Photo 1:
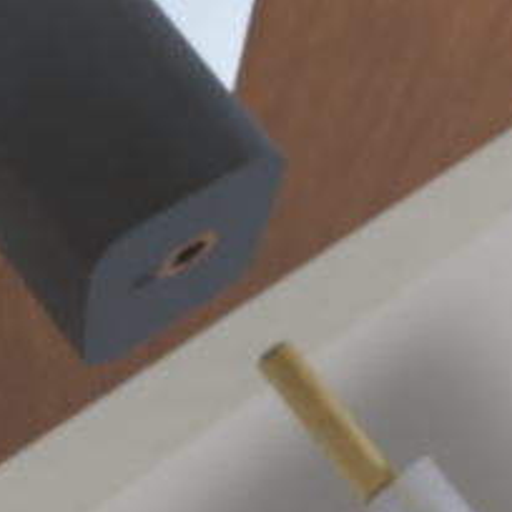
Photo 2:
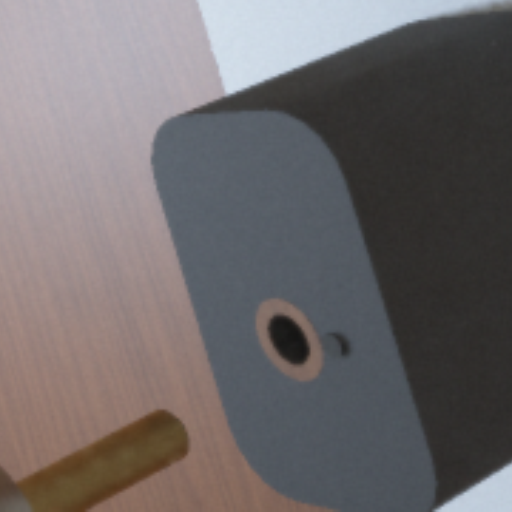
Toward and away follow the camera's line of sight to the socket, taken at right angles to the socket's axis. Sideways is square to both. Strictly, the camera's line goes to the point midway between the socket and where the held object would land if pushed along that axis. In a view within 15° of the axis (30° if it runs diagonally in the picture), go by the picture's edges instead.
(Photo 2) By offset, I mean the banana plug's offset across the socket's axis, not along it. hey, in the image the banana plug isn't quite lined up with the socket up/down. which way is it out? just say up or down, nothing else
down

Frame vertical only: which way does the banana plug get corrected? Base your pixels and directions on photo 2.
Toward the top
